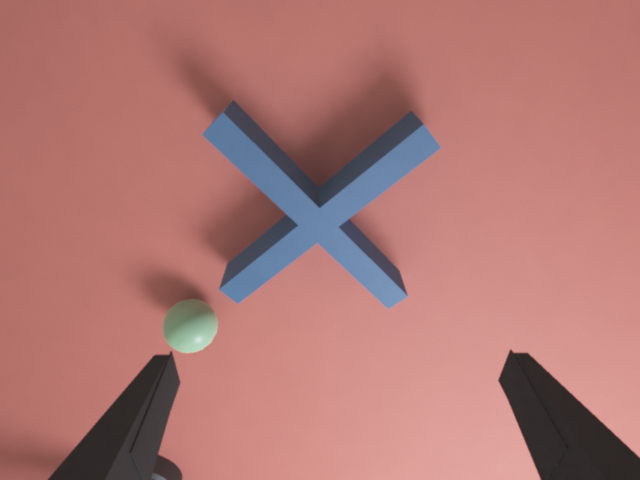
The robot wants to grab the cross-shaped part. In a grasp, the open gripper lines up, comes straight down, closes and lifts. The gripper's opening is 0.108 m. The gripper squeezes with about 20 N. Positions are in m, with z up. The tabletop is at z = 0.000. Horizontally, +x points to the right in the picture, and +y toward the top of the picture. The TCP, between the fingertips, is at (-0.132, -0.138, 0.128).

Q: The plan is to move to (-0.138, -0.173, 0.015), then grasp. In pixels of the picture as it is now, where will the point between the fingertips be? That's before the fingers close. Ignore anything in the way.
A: (319, 260)

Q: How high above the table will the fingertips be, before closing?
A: 0.015 m

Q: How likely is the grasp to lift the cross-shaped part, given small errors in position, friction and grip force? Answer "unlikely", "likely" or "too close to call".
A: unlikely
